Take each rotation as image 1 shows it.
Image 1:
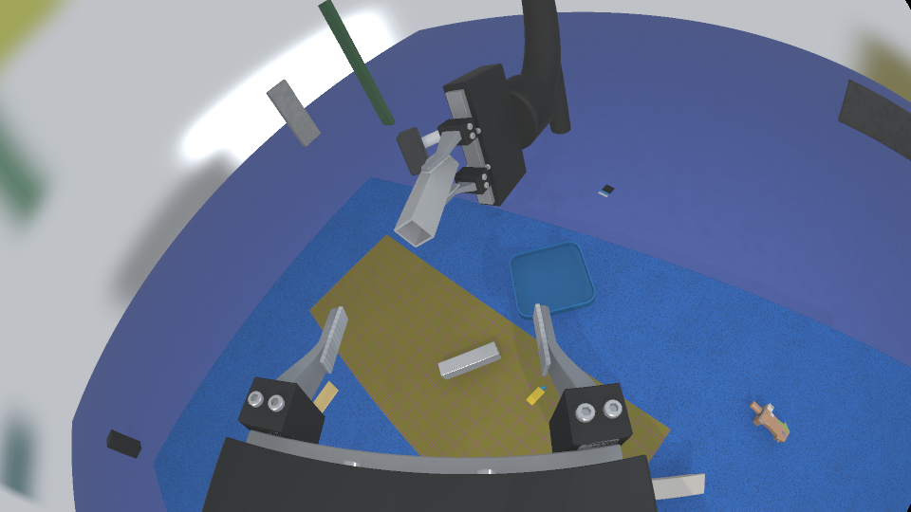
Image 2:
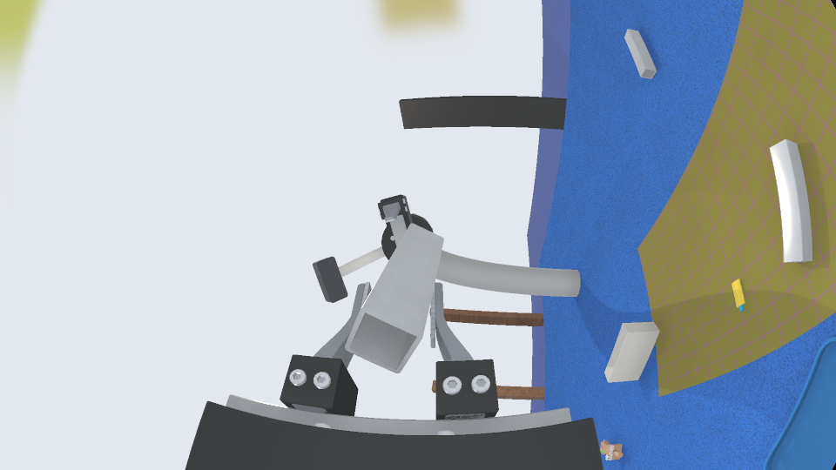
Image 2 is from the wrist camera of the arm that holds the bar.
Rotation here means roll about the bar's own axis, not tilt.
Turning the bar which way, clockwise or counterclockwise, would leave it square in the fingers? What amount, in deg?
27° clockwise
